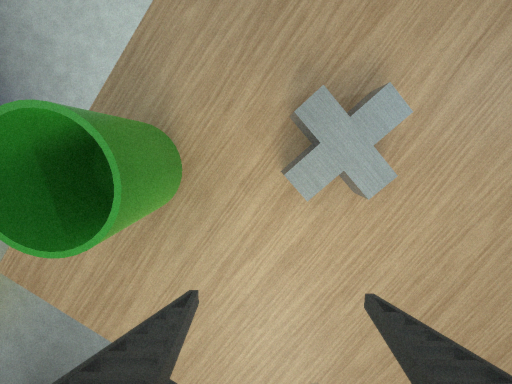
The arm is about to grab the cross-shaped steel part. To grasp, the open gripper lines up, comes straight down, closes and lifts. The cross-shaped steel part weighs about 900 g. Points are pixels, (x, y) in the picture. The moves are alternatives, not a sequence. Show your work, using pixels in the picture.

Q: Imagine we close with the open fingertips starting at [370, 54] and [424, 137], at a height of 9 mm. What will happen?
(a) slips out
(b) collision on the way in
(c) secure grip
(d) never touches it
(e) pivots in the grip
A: Way in: clear.
Between the pads: nothing. They close 4 mm to the side of it.
Answer: d

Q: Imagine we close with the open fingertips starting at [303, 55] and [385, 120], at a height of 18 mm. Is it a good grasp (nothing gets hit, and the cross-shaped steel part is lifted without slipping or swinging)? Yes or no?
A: Way in: a finger hits the cross-shaped steel part at [395, 126].
Answer: No
